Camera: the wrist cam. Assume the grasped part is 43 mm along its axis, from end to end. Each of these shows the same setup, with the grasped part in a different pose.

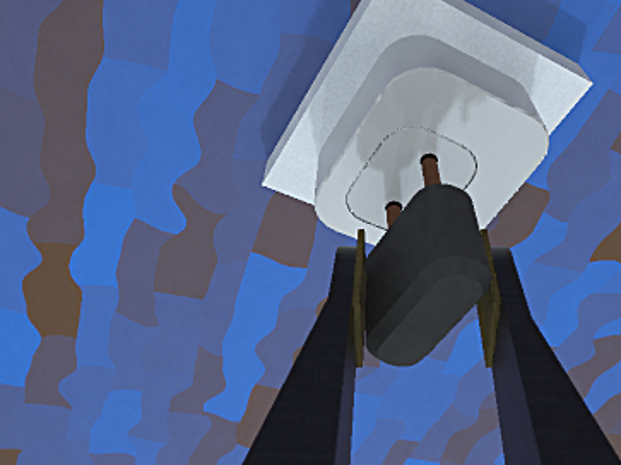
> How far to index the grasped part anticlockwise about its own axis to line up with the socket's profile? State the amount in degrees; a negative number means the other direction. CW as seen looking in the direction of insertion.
0

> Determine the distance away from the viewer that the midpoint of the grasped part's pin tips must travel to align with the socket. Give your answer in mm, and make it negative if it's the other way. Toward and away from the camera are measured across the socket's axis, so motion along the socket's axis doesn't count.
-0.3

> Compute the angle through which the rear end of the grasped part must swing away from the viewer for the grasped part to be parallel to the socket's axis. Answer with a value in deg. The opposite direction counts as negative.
0

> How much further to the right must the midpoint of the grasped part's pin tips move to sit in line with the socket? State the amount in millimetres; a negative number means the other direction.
0.1

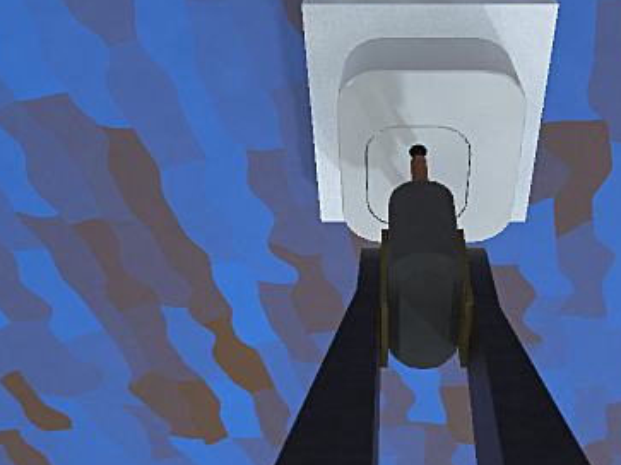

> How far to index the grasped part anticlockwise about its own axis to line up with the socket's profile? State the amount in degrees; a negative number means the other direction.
0

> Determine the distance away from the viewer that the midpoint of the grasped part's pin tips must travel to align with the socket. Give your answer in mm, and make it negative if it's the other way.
0.0

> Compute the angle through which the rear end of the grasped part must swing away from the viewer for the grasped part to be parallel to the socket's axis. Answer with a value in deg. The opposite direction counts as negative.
0

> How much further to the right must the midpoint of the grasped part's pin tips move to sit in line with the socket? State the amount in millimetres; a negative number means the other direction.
0.0

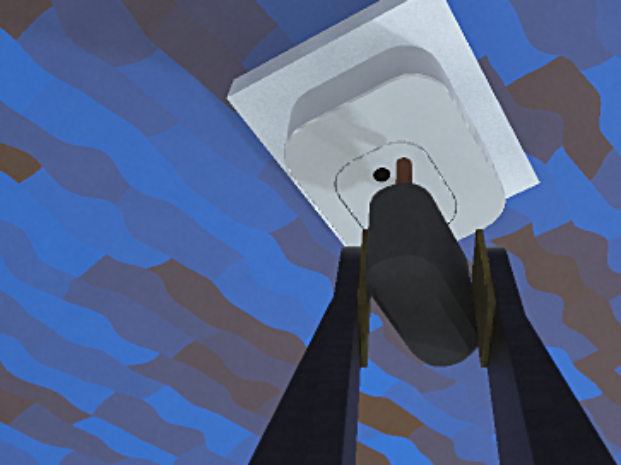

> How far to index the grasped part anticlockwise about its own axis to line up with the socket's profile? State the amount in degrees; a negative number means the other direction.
3

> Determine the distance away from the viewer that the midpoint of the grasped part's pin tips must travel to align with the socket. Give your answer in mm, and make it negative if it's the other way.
7.0

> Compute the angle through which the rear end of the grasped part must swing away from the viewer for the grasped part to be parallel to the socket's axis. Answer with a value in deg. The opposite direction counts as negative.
-2

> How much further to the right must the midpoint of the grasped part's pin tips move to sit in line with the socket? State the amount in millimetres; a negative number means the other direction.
-6.3

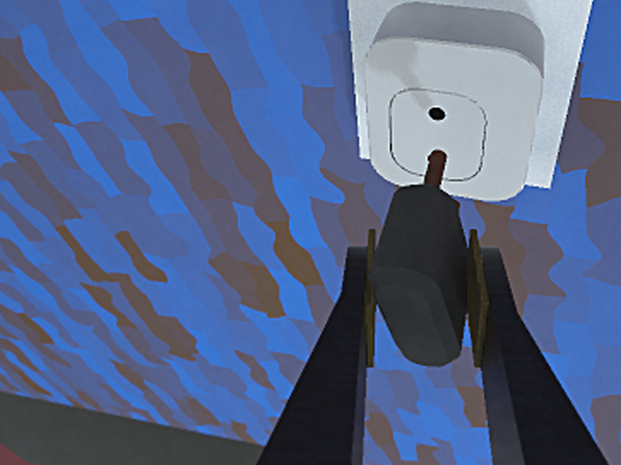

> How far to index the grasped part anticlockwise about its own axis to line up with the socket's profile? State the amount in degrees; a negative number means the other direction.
-14

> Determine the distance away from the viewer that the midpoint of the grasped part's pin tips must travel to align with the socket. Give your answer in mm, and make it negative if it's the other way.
3.7

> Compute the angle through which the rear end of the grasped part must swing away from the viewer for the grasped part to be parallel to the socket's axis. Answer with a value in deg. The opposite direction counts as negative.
0

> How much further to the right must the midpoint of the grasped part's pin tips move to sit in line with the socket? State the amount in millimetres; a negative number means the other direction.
-5.7

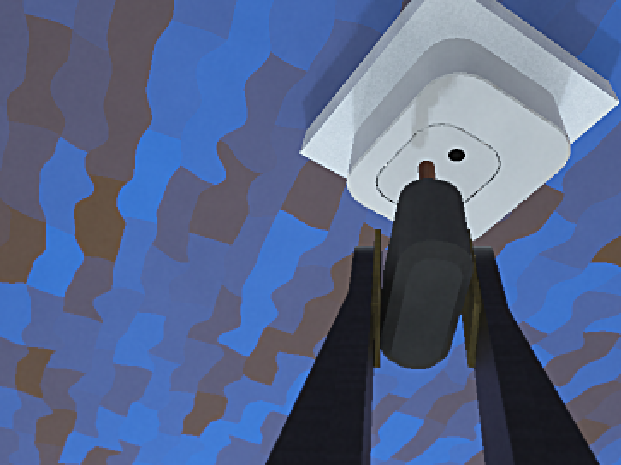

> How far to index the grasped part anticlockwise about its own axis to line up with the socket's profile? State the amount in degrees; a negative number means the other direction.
-26

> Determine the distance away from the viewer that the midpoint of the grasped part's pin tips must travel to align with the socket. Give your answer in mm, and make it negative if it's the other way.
4.3

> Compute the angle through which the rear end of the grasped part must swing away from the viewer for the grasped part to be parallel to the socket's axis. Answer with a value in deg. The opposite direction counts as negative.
9

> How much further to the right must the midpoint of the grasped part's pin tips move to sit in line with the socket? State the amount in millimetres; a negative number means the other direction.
5.1

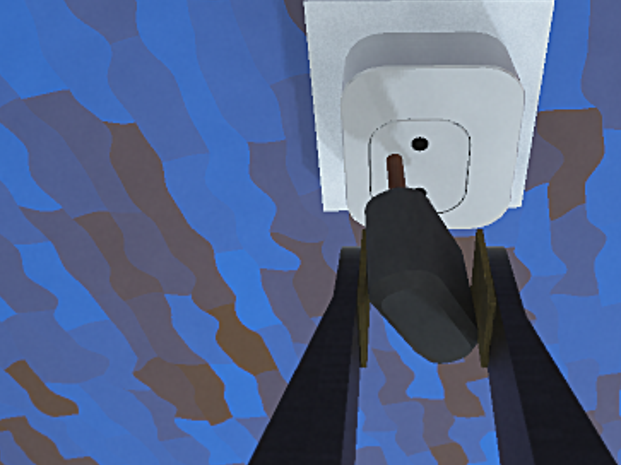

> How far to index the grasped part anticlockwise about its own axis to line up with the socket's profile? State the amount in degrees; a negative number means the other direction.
-25

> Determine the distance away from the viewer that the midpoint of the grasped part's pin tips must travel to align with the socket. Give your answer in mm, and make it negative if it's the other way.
4.1

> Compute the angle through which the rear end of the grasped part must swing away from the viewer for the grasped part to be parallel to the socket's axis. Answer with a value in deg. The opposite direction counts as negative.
-4

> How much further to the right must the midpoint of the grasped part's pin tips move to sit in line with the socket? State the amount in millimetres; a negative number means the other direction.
3.2

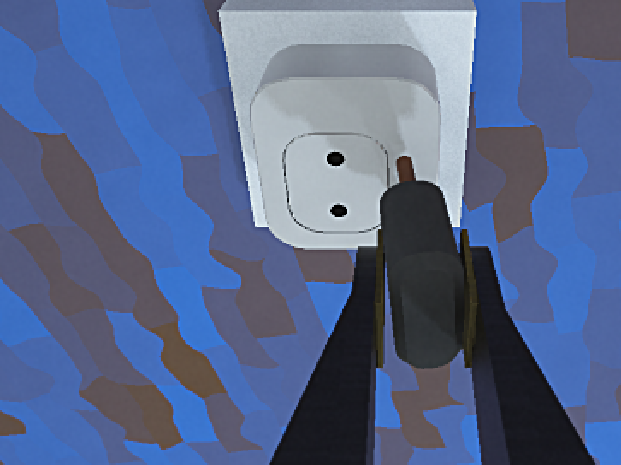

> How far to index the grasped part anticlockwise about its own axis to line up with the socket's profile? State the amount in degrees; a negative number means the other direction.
-4

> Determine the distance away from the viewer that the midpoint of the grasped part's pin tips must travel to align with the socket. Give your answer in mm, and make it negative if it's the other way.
2.6

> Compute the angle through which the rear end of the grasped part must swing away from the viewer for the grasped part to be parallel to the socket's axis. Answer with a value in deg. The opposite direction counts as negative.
1

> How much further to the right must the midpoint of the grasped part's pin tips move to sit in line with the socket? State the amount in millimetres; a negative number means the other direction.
-19.3

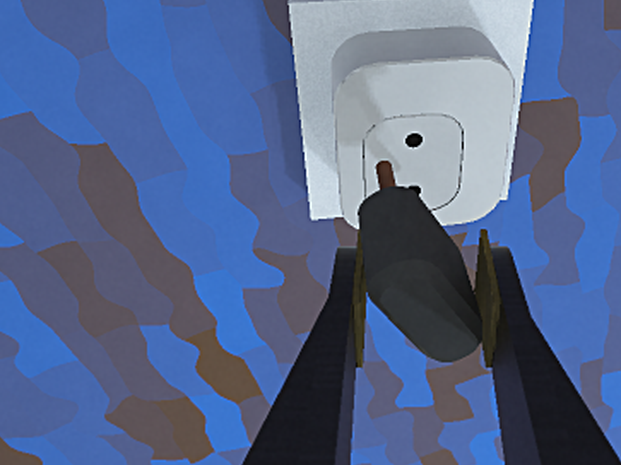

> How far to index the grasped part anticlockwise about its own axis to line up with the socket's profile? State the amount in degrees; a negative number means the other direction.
-29

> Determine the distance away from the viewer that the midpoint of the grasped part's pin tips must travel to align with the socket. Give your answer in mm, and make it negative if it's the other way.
1.1

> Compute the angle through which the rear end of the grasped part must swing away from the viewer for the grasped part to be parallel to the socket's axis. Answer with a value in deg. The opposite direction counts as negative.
0

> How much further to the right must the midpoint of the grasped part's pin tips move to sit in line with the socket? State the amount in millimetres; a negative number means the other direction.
5.1
